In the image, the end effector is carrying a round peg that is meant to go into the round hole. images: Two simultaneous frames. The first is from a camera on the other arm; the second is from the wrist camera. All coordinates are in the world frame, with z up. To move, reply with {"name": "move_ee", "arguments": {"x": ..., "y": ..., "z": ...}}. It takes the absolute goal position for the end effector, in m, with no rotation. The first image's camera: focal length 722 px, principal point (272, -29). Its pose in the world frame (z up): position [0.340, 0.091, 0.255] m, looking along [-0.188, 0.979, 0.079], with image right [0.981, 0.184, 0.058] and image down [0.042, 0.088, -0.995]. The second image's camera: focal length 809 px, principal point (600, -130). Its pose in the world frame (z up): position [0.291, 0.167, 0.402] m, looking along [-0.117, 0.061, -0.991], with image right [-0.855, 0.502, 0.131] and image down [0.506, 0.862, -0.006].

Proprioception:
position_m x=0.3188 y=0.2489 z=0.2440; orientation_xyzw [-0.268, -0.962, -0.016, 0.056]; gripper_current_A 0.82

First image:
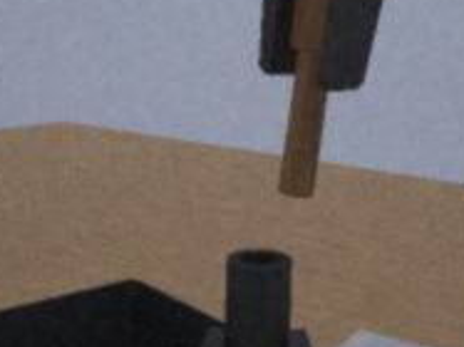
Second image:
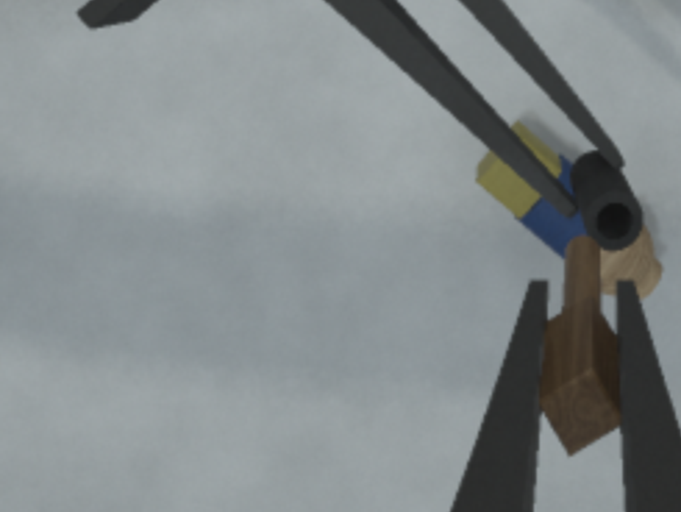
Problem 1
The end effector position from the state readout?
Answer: x=0.3188 y=0.2489 z=0.2440
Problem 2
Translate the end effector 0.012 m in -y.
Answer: {"name": "move_ee", "arguments": {"x": 0.3188, "y": 0.2369, "z": 0.2440}}
